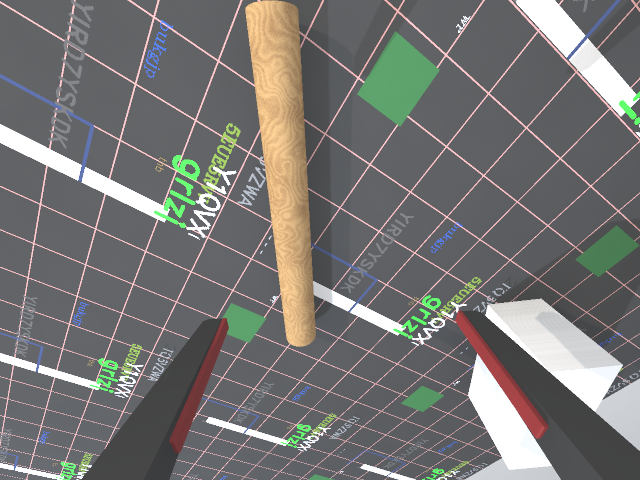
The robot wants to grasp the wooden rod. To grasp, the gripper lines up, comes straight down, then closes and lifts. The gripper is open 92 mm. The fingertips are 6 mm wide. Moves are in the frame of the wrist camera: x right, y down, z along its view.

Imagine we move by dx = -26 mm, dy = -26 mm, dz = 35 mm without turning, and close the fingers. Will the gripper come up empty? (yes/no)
yes
